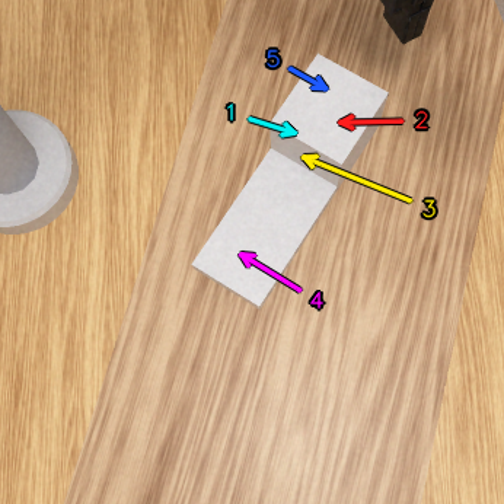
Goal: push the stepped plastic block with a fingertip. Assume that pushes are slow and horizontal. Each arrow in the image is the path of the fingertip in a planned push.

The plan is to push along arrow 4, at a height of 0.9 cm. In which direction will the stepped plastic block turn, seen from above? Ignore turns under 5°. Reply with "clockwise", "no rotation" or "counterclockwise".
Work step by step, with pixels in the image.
The push goes from [299, 290] to [241, 254].
In the image, it goes mostly left.
The center of mass is at [309, 154]. Projected to the push's height, it's at [308, 161].
The push's line passes below the center of mass.
Pushing left, below the center of mass, turns it clockwise.
Answer: clockwise
